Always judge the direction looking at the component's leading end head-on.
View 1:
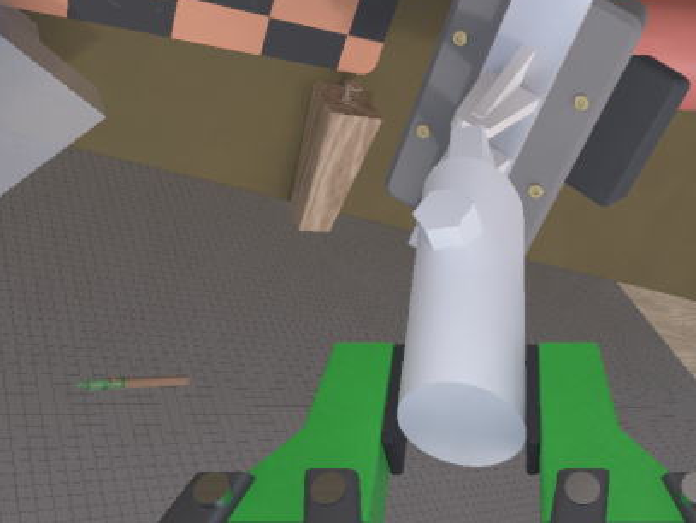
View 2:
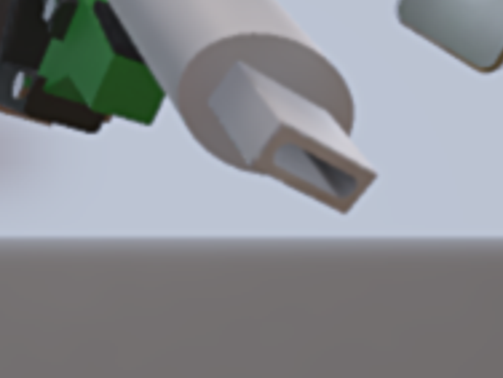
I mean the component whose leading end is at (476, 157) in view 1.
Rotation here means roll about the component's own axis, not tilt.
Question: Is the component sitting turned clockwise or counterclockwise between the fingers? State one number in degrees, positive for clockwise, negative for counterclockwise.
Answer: 11.0
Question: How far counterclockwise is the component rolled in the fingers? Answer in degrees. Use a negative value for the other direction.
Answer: -11.0
